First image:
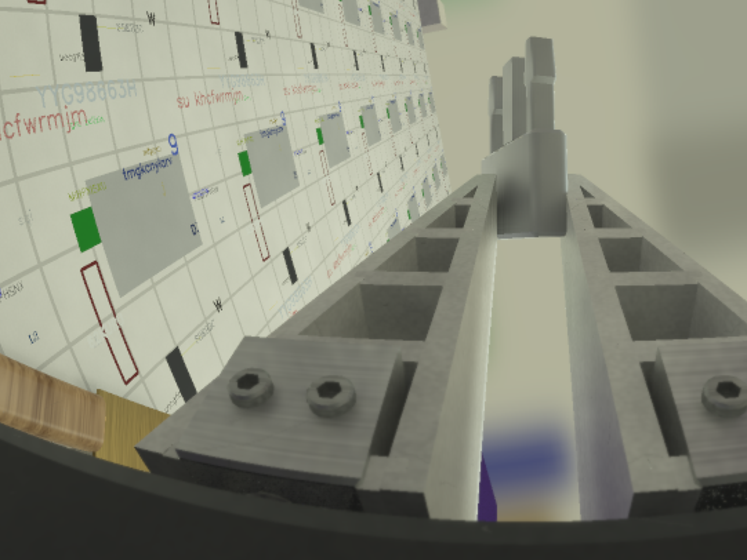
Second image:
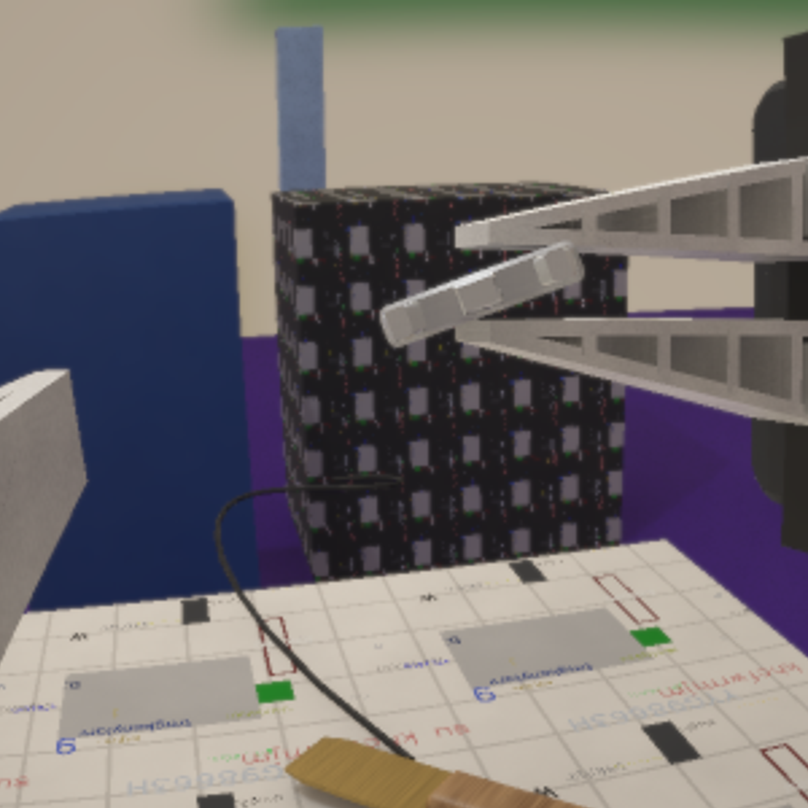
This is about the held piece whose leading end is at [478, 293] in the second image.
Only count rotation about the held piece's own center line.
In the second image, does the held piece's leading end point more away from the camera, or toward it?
Toward

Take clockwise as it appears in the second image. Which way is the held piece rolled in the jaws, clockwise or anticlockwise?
Anticlockwise

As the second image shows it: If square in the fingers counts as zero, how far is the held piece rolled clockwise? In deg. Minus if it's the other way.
-20
